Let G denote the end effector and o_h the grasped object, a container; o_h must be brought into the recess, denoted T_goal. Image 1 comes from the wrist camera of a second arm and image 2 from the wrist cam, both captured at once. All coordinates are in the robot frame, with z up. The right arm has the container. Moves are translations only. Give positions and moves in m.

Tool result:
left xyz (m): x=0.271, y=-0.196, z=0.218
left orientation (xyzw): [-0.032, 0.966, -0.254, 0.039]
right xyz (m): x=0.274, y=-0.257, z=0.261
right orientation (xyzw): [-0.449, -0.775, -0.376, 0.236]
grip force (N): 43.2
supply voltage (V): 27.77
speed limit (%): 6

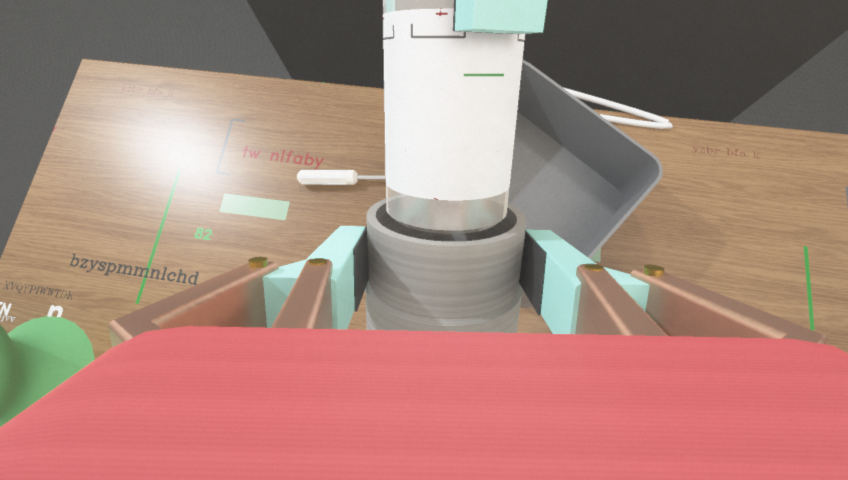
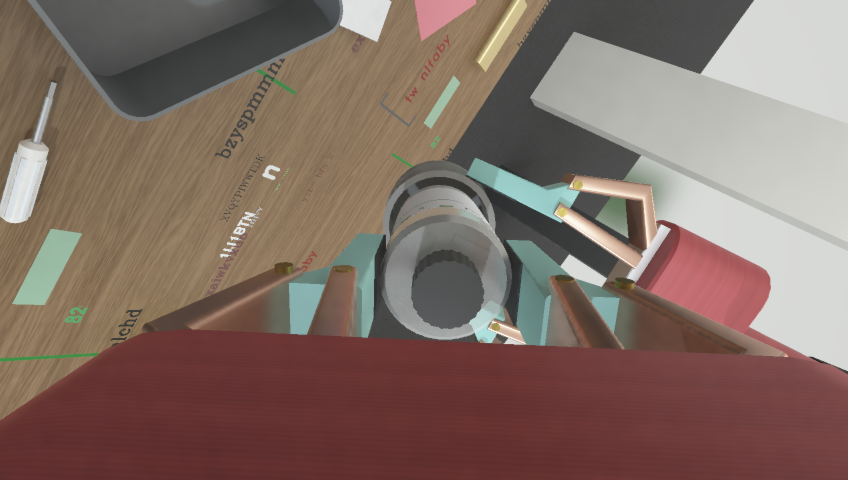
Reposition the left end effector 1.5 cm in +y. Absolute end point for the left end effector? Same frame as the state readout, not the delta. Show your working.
Now at x=0.271, y=-0.196, z=0.218
Move by x=0.000, y=0.015, z=0.000
x: 0.271 + 0.000 = 0.271
y: -0.196 + 0.015 = -0.181
z: 0.218 + 0.000 = 0.218
Final answer: x=0.271, y=-0.181, z=0.218
